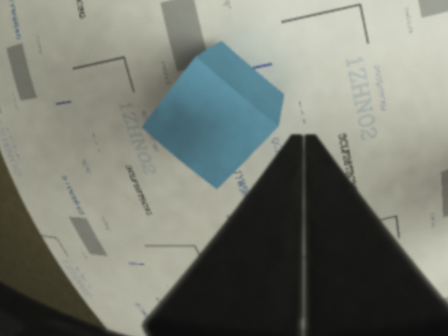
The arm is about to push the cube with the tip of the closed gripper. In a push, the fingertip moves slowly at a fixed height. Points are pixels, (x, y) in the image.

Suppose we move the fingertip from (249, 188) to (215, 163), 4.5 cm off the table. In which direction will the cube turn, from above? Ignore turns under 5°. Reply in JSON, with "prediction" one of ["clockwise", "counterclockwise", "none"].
{"prediction": "clockwise"}

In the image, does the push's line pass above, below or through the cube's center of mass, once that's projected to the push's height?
Below it

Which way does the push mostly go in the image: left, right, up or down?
left
